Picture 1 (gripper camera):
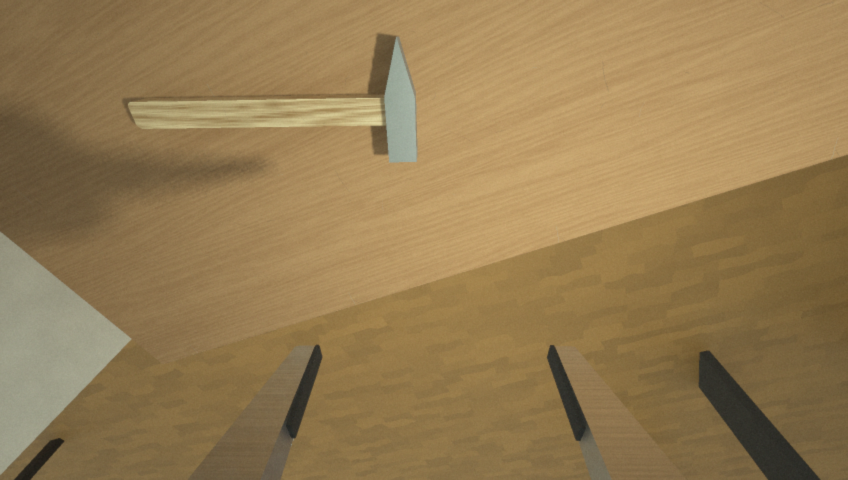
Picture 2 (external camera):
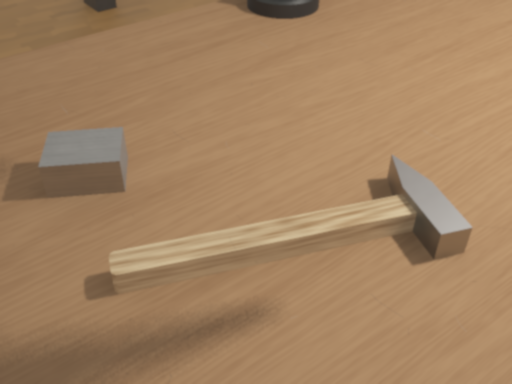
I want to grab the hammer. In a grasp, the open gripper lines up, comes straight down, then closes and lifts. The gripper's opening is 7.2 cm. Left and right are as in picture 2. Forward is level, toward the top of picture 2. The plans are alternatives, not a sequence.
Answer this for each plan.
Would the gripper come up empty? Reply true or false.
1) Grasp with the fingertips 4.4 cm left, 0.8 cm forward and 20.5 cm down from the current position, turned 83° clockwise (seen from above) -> false
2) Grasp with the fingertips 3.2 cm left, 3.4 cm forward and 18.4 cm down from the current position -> true
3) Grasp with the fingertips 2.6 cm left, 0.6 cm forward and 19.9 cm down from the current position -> false
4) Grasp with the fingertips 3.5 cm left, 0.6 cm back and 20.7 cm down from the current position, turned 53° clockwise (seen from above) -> true
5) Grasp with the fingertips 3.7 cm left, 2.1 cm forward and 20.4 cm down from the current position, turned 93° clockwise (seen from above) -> true
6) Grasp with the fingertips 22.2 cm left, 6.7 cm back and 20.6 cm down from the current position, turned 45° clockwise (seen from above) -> true
